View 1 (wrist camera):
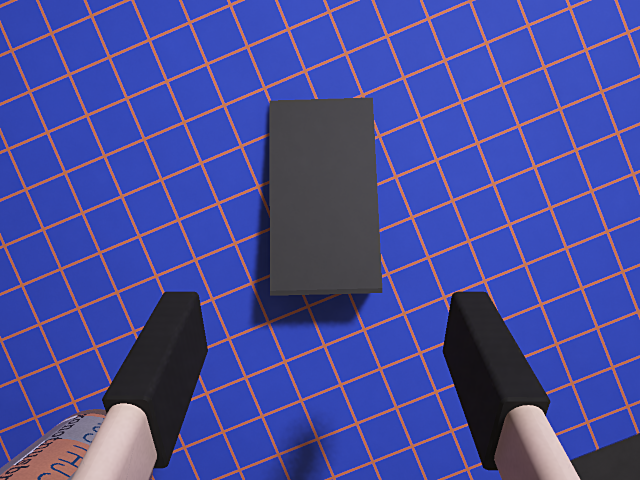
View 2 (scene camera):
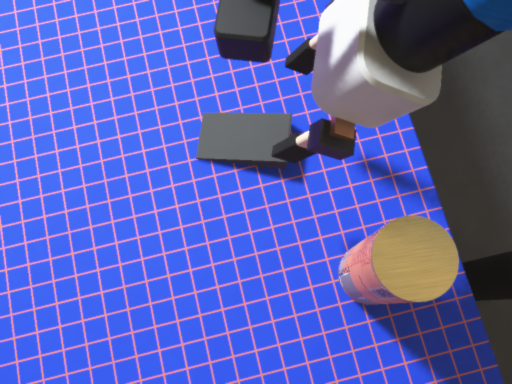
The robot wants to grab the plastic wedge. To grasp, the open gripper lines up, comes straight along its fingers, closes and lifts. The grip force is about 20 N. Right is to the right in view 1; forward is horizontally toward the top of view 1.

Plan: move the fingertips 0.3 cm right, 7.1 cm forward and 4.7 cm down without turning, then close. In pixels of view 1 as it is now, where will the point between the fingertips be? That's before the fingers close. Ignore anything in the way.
(332, 102)

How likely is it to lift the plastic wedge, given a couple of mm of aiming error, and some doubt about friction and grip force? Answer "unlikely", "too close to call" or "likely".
unlikely
